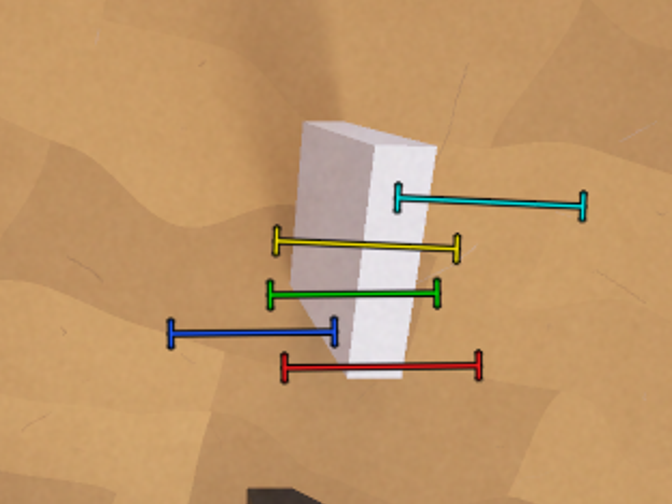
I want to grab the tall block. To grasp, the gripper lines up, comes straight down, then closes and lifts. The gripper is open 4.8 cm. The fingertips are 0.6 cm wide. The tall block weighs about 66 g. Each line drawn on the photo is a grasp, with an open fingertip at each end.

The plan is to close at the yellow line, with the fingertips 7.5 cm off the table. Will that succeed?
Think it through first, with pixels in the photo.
Open fingertips: [276, 240] and [456, 248]
Way in: clear.
The fingers overlap it by 1.9 cm from their tips.
Width at the pads: 1.4 cm
Once gripped, the pads press on it head-on.
Weight: about 66 g
Center of mass: [345, 232], 0.2 cm horizontally from the middle of where it's gripped
The pads can hold that.
Answer: Yes
